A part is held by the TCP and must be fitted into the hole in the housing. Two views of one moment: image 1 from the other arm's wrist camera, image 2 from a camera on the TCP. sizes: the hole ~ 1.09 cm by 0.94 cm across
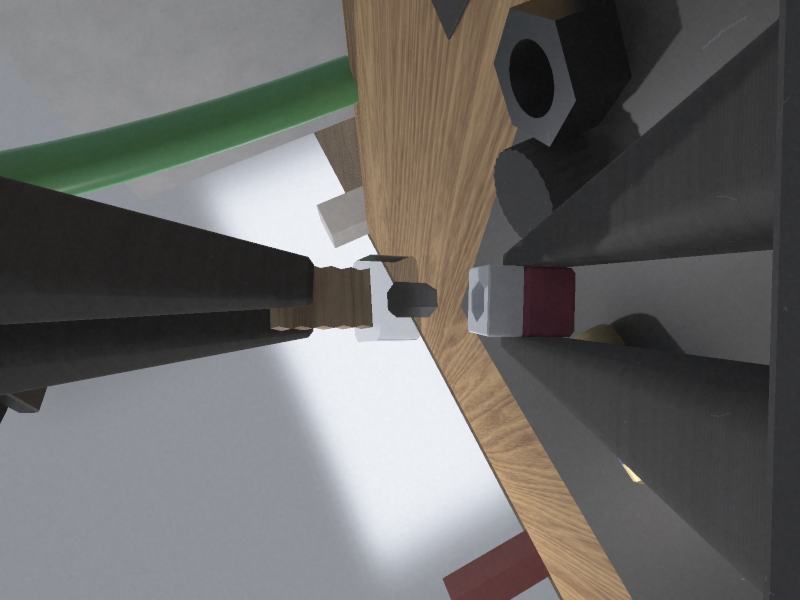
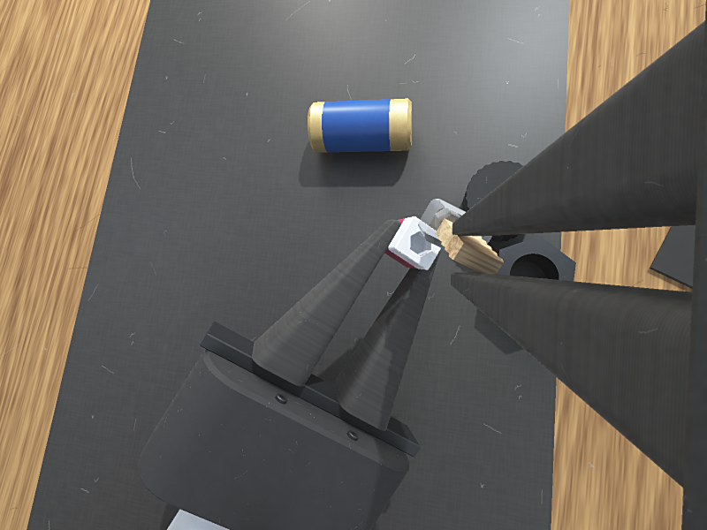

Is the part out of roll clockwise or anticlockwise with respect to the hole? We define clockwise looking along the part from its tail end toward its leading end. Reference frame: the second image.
Anticlockwise
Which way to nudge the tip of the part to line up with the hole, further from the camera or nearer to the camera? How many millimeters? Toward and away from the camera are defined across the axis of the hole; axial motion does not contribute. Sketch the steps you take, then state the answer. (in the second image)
The second image: leading end at (445, 218), hole at (421, 243)
The first image: leading end at (428, 300), hole at (477, 300)
Let g be the gap along the axis, d the offset away from the second image's camera, and s the offset downward in the second image
s ≈ -8.9 mm
In the second image it looks 9.7 mm out along the axis: 0.4 g + 0.91 d + 0.06 s = 9.7
In the first image it looks 13.7 mm out along the axis: 0.95 g + 0.2 d - 0.25 s = 13.7
Solving: g = 10.7 mm, d = 6.5 mm
=> Nearer, 6.5 mm
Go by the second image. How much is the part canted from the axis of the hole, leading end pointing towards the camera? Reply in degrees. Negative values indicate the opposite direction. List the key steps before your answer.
Leading end at (445, 218)
30 mm back along its center line: (465, 244)
If it were straight, that would be at (488, 211)
The difference has a component of 21.3 px nearer to the camera
At about 2.76 px/mm, that's 21.3 / 2.76 = 7.7 mm
Its tail end leans asin(7.7 / 30) = 15° that way, so its leading end points further from the camera
=> -15
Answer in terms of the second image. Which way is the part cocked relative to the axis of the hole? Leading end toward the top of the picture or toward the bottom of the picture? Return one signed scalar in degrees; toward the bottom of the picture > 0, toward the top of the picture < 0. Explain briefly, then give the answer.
Leading end at (445, 218)
30 mm back along its center line: (465, 244)
If it were straight, that would be at (488, 211)
The difference has a component of 30.1 px toward the bottom of the picture
At about 3.09 px/mm, that's 30.1 / 3.09 = 9.7 mm
Its tail end leans asin(9.7 / 30) = 19° that way, so its leading end points toward the top of the picture
=> -19
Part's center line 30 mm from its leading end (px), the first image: (331, 298)
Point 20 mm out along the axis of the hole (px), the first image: (402, 298)
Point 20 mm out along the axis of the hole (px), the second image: (443, 242)
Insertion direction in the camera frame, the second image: [-0.24, -0.04, 0.97]
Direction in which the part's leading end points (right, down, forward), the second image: [-0.01, -0.38, 0.92]
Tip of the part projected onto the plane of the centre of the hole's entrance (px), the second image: (433, 220)
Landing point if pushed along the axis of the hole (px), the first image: (464, 301)
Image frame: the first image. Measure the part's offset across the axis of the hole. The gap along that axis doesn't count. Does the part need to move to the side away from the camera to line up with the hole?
No
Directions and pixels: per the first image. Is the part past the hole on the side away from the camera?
Yes
